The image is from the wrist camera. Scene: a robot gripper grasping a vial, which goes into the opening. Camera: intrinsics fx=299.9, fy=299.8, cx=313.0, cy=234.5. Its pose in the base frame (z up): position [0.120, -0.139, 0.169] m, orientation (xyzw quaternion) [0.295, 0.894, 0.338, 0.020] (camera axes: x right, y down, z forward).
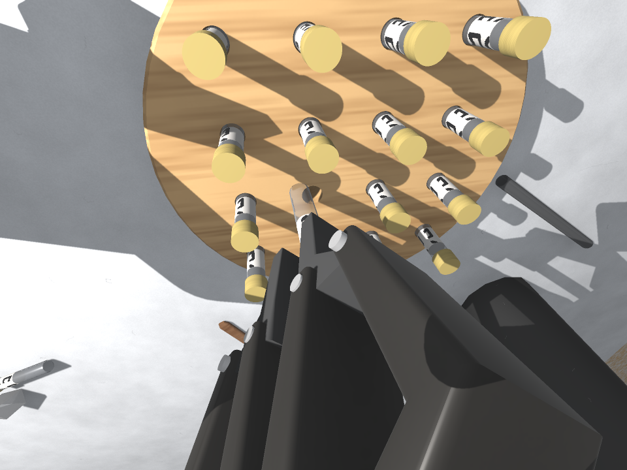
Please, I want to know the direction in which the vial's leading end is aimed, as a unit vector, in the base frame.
[0.03, 0.03, -1.00]
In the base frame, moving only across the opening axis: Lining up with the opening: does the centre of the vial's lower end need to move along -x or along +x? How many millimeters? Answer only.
-x, 2.1 mm
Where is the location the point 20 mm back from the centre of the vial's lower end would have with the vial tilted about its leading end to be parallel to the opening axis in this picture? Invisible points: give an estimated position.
(304,213)
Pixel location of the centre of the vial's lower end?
(299,191)
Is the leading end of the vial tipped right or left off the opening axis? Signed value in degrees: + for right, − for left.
-0.8
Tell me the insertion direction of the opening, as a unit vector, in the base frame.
[0.00, 0.00, -1.00]
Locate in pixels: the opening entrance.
(312,195)
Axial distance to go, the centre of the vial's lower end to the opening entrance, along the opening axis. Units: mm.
9.7 mm
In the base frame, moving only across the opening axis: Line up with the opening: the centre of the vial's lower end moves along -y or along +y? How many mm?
+y, 11.7 mm
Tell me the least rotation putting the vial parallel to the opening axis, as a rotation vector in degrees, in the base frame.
[-2, 2, 0]
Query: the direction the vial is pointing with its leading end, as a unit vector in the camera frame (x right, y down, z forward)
[-0.17, -0.58, 0.80]
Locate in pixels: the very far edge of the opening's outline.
(314,203)
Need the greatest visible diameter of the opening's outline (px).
21 px
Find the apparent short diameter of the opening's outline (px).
18 px
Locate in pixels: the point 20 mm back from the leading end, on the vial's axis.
(305,212)
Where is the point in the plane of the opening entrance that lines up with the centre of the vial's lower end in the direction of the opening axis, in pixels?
(297,182)
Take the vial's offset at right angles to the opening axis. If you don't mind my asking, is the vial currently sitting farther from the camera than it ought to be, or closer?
closer
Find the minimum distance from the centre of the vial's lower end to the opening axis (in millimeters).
11.9 mm
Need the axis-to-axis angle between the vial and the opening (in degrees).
2.4 degrees
